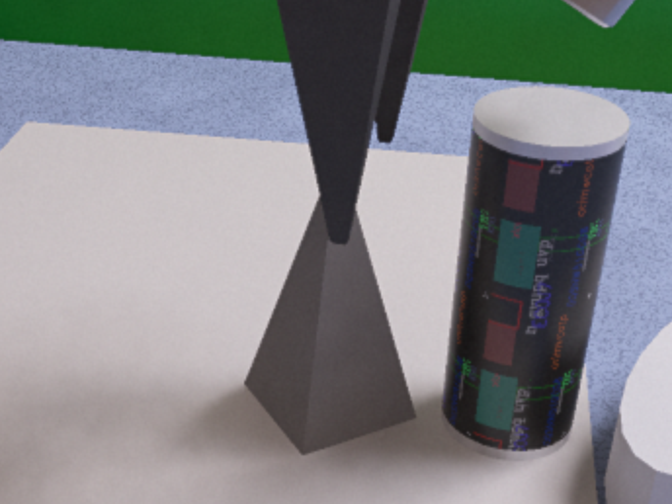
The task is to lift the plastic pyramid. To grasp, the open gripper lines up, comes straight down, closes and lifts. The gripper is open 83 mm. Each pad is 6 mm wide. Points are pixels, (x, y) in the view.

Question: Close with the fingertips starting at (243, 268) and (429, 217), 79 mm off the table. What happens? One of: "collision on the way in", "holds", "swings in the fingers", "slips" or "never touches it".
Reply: holds
